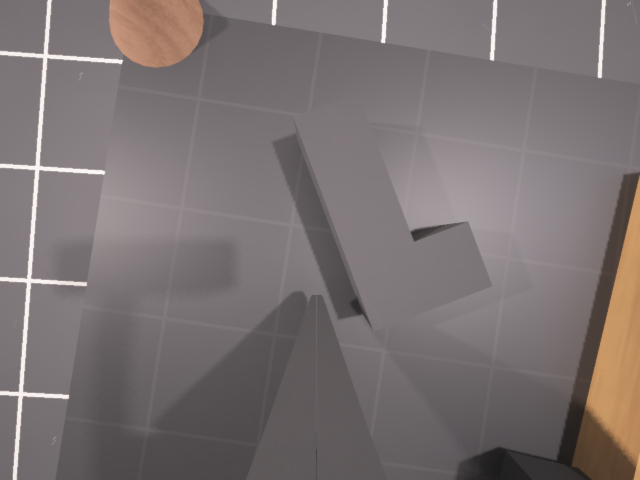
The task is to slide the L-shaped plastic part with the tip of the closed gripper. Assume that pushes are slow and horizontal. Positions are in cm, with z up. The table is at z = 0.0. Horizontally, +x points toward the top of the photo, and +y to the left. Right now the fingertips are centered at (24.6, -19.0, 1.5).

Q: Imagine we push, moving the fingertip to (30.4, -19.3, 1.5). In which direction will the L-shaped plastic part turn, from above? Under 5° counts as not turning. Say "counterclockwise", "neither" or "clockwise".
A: clockwise

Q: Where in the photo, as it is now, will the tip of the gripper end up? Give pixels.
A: (323, 169)

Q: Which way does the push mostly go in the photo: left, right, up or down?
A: up

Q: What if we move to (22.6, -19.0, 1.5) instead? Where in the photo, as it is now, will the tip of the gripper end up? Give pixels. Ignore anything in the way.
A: (316, 344)
